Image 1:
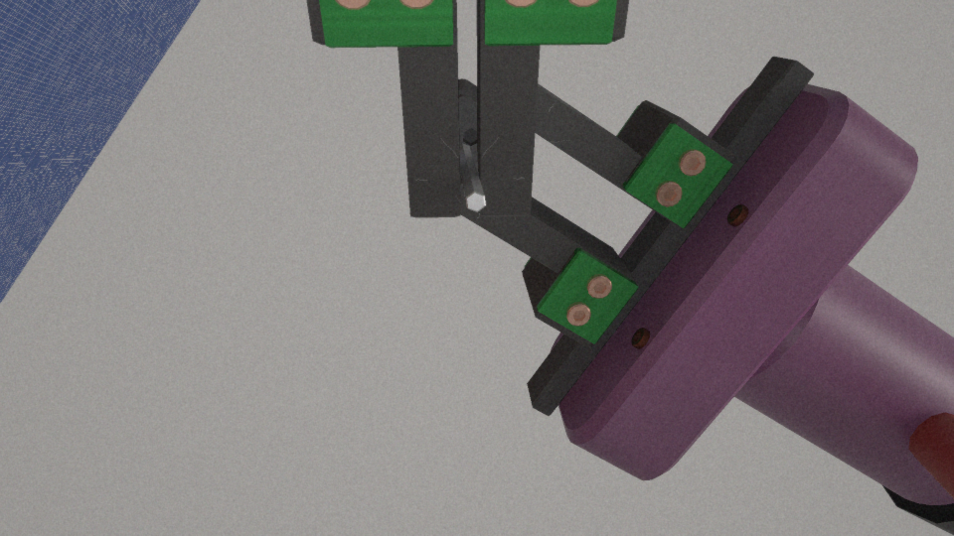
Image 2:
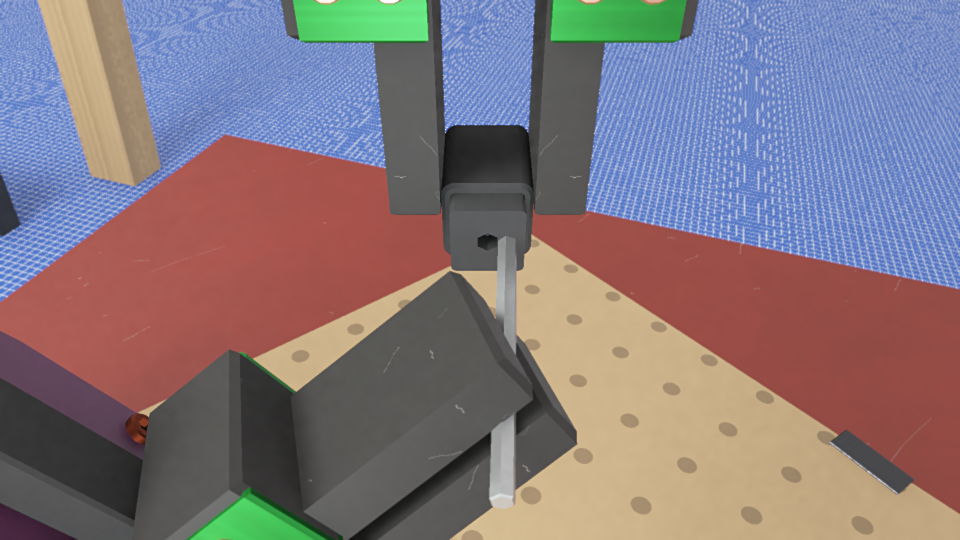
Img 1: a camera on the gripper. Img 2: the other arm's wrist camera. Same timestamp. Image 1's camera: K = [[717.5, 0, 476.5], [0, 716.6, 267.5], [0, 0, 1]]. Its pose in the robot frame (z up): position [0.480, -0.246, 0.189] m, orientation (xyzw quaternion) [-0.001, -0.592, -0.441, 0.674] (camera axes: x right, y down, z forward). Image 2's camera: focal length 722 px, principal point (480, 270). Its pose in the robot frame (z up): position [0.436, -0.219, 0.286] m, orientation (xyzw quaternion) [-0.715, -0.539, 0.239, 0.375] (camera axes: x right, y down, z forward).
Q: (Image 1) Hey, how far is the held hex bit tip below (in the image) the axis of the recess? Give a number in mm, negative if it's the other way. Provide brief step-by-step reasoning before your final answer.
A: Tip at (463, 150), recess at (471, 137)
Gap along the axis ≈ 0.2 mm
Pushed straight in, it lands at (463, 150)
Its miss has a component of 13.3 px down in the image
Scale that way ≈ 4.81 px/mm
Offset = 13.3 / 4.81 = 2.8 mm
Answer: 2.8
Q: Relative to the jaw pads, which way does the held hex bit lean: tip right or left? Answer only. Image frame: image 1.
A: Left
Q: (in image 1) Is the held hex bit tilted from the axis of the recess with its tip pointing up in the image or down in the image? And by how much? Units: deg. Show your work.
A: Tip at (463, 150)
30 mm back along its center line: (470, 178)
If it were straight, that would be at (463, 183)
The difference has a component of 4.1 px up in the image
At about 5.83 px/mm, that's 4.1 / 5.83 = 0.7 mm
Its tail end leans asin(0.7 / 30) = 1° that way, so its tip points down in the image
Answer: Down, 1°
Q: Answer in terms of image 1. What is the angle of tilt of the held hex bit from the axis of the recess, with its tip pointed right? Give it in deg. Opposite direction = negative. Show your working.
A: Tip at (463, 150)
30 mm back along its center line: (470, 178)
If it were straight, that would be at (463, 183)
The difference has a component of 6.9 px right
At about 5.94 px/mm, that's 6.9 / 5.94 = 1.2 mm
Its tail end leans asin(1.2 / 30) = 2° that way, so its tip points left
Answer: -2
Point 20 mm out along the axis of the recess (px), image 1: (472, 155)
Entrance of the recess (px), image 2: (487, 242)
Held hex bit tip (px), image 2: (507, 242)
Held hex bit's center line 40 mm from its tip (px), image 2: (503, 450)
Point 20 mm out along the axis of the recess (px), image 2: (488, 332)
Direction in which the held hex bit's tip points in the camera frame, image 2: [0.04, -0.66, 0.75]
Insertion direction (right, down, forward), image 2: [0.00, -0.68, 0.74]
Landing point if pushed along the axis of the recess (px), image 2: (507, 241)
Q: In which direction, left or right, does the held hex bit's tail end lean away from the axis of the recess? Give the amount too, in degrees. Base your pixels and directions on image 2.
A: Left, 2°
